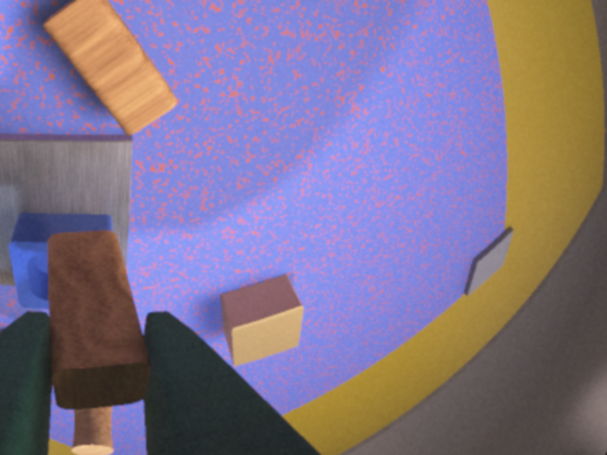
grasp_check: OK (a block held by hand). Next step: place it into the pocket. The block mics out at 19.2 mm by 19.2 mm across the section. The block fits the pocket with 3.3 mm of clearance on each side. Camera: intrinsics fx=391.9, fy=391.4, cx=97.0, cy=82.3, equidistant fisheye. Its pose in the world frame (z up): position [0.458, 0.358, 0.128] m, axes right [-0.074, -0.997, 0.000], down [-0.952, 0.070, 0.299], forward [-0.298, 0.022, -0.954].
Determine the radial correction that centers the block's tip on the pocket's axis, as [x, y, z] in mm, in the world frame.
[-31.1, 11.1, 0.0]
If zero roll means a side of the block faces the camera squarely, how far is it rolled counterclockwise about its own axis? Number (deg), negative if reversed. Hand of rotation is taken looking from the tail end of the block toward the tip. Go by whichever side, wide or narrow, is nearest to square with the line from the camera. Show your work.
Across its tip, its midline runs from (48, 259) to (117, 254)
Square to the camera, that would run from (49, 261) to (117, 253)
So it's rolled about 4° clockwise
Answer: -4
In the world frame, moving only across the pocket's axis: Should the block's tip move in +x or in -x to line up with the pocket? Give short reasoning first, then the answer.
Move right ≈ -5.9 mm, along [-0.16, -0.99, 0.00]
Move away from the camera ≈ 32.5 mm, along [-0.99, 0.16, 0.00]
x: -5.9 × -0.16 + 32.5 × -0.99 = -31.2 mm
Answer: -x
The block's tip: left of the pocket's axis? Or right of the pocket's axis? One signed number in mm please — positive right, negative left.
5.9
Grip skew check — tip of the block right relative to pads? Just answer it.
no
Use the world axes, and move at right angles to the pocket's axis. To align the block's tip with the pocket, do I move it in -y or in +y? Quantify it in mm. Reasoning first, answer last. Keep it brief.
Move right ≈ -5.9 mm, along [-0.16, -0.99, 0.00]
Move away from the camera ≈ 32.5 mm, along [-0.99, 0.16, 0.00]
y: -5.9 × -0.99 + 32.5 × 0.16 = 11.0 mm
Answer: +y, 11.0 mm
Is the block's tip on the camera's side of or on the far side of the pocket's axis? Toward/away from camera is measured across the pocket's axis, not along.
camera's side
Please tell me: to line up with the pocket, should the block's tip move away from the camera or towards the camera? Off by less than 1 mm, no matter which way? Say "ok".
away
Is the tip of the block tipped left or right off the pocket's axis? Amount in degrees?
left, 7°
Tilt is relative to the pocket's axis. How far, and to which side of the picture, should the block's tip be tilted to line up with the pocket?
7° to the right
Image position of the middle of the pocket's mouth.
(62, 279)
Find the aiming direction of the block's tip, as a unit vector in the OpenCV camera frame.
[-0.11, -0.29, 0.95]
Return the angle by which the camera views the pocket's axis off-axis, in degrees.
46°
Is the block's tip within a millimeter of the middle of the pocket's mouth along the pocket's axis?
no
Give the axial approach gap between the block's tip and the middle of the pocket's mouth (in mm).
21.5 mm
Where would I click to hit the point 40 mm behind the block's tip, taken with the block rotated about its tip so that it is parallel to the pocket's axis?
(77, 380)
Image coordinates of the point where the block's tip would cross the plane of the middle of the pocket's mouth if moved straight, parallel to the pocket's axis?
(85, 213)
